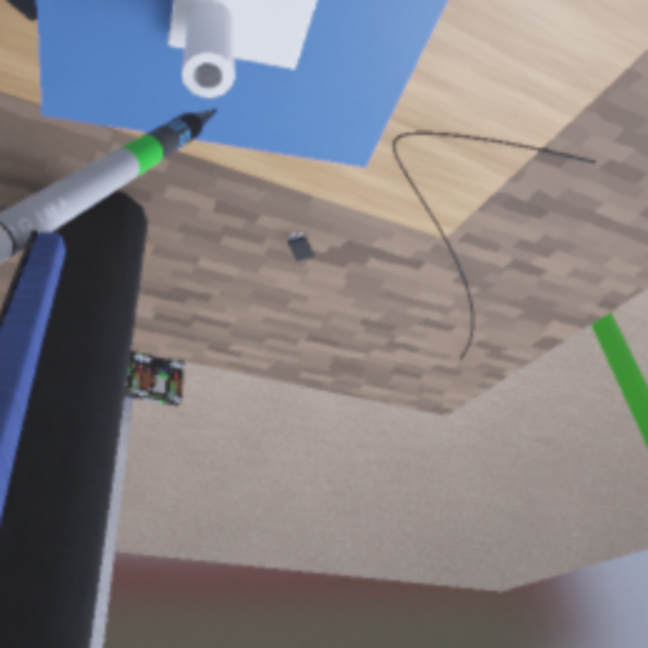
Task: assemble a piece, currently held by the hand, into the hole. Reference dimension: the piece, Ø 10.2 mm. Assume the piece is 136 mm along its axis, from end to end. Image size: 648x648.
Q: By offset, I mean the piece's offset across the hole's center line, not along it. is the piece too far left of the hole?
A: no
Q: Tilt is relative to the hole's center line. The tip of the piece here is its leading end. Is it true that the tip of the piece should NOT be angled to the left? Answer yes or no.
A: no
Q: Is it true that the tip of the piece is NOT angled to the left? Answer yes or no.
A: yes
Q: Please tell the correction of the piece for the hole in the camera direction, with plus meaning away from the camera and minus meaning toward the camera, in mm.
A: -15 mm
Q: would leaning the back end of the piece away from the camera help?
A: yes
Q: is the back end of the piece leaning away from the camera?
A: no
